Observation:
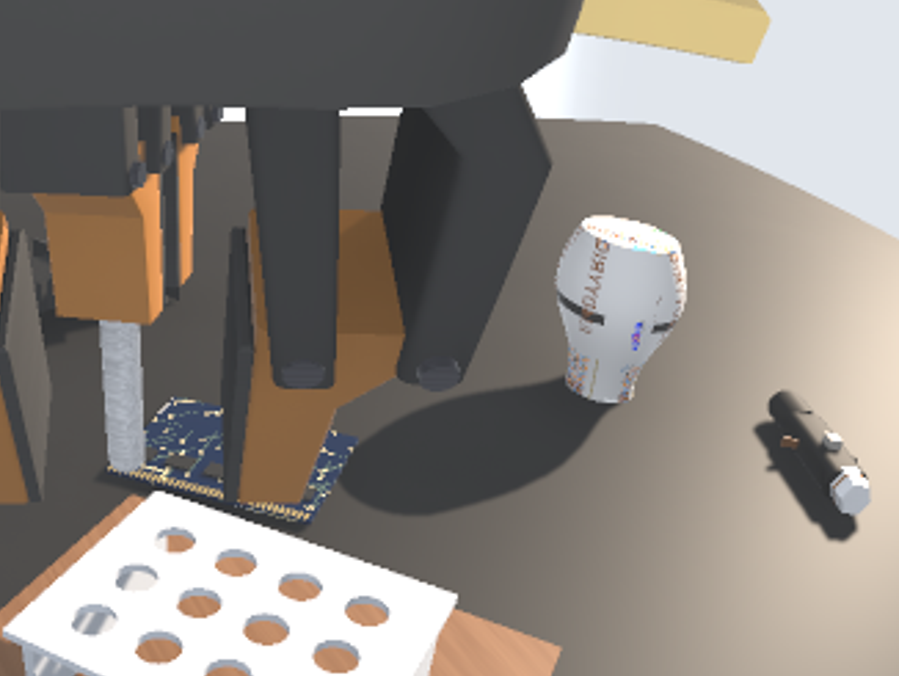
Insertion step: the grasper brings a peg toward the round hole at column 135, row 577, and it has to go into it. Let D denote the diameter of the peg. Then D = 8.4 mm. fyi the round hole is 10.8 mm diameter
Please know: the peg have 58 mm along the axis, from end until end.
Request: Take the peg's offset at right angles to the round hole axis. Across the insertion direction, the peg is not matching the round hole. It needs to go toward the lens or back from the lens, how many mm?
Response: Toward the lens, 8.4 mm.
